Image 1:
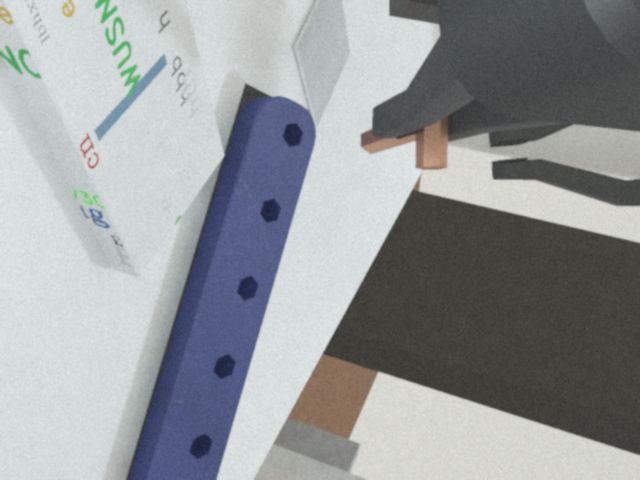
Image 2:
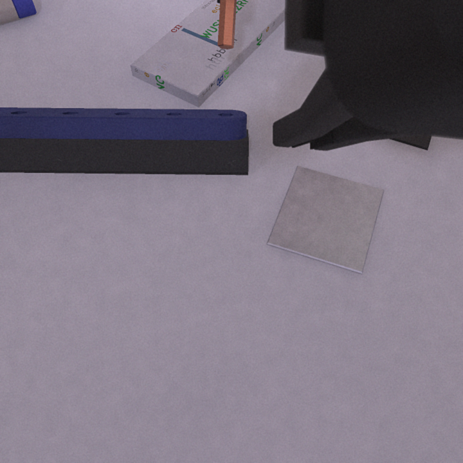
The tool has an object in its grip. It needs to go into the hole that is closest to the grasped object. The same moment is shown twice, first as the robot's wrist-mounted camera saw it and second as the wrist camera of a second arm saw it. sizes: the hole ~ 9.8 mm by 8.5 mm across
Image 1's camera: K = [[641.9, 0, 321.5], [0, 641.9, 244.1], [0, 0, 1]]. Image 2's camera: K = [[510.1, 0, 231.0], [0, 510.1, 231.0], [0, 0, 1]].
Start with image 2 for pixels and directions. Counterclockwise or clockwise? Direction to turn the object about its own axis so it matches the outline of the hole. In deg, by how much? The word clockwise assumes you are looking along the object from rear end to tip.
15° clockwise
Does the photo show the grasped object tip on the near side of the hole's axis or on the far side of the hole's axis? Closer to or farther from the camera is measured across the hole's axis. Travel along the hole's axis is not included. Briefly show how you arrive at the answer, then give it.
Image 2: tip at [225, 47], hole at [225, 114]
Image 1: tip at [370, 141], hole at [293, 134]
Let g be the gap along the axis, d the offset away from image 2's camera, and s the offset to the right in image 2
s ≈ -0.3 mm
In image 2 it looks 35.6 mm out along the axis: 0.98 g + 0.18 d = 35.6
In image 1 it looks 26.4 mm out along the axis: 0.59 g - 0.76 d + 0.27 s = 26.4
Solving: g = 37.4 mm, d = -5.8 mm
Final answer: near side
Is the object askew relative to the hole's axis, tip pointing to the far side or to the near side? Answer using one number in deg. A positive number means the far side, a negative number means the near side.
-18
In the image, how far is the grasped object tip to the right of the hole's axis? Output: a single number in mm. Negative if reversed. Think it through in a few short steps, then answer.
Tip at [225, 47], hole at [225, 114]
Gap along the axis ≈ 37.2 mm
Pushed straight in, it lands at [225, 116]
Its miss has a component of 0.5 px left
Scale that way ≈ 1.73 px/mm
Offset = 0.5 / 1.73 = 0.3 mm
Final answer: -0.3
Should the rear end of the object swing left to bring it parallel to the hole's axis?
yes
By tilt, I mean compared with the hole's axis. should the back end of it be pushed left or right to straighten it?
left
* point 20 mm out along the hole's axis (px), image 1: [326, 134]
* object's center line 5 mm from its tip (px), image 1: [377, 139]
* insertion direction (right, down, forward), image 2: [-0.01, 0.92, 0.40]
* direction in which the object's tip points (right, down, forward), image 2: [-0.06, 0.99, 0.09]
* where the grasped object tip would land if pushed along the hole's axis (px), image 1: [304, 140]
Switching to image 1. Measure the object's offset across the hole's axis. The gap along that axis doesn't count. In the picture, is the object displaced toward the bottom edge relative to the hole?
Yes
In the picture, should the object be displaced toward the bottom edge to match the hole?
No
